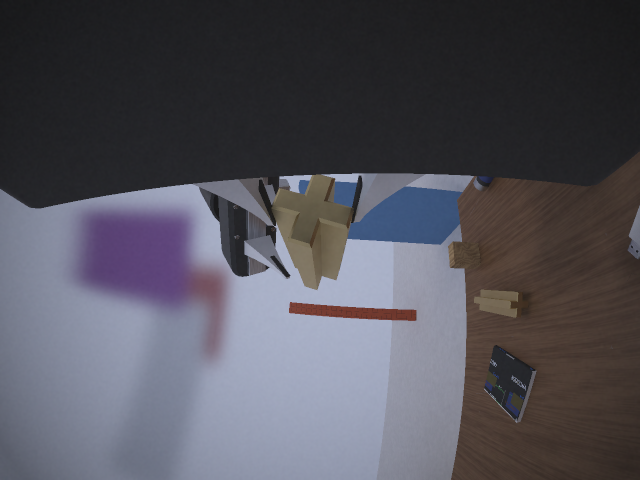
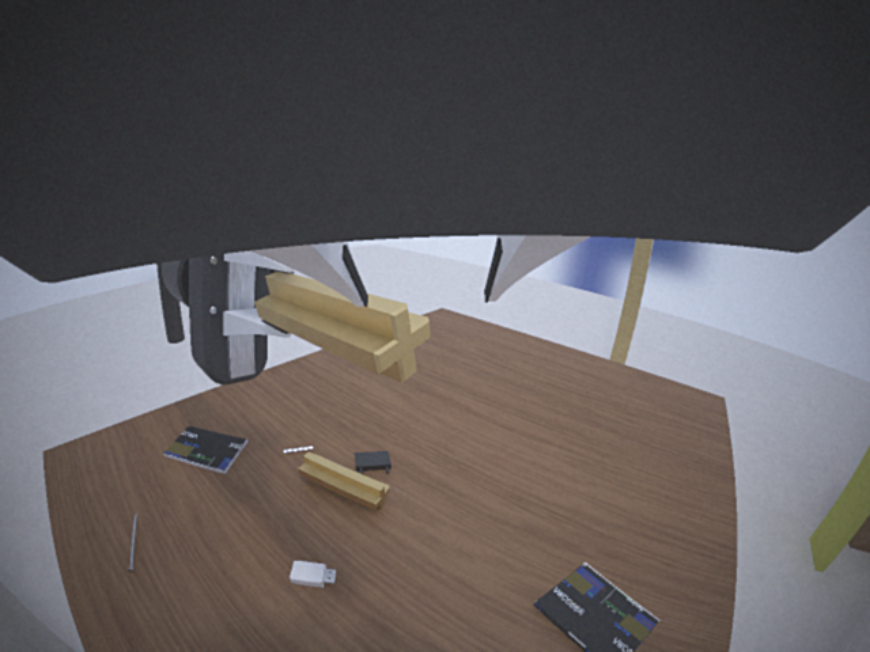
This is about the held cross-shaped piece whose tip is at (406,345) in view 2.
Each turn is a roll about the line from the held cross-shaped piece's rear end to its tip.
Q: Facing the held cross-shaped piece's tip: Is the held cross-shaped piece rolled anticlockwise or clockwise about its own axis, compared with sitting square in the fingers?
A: Anticlockwise

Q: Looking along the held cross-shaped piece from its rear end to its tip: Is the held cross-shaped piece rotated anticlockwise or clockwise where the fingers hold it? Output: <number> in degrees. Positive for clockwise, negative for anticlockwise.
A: +19

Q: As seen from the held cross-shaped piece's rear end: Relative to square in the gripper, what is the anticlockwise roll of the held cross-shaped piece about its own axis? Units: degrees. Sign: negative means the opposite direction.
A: -19

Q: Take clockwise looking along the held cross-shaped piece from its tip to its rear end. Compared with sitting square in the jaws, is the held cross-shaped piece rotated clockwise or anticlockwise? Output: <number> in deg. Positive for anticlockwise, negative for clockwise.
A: +19

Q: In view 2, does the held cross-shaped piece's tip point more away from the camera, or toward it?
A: Toward
